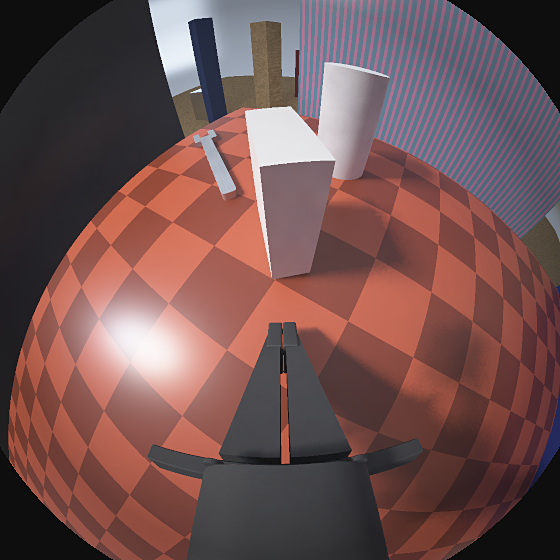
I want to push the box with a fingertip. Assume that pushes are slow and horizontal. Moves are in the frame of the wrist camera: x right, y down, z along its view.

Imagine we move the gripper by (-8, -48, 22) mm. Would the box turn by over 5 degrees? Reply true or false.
true

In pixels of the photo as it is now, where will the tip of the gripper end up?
(270, 255)

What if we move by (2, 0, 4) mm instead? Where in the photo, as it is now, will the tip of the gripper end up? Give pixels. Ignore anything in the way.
(285, 334)

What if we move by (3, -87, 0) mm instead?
(286, 187)

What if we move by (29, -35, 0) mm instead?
(333, 274)
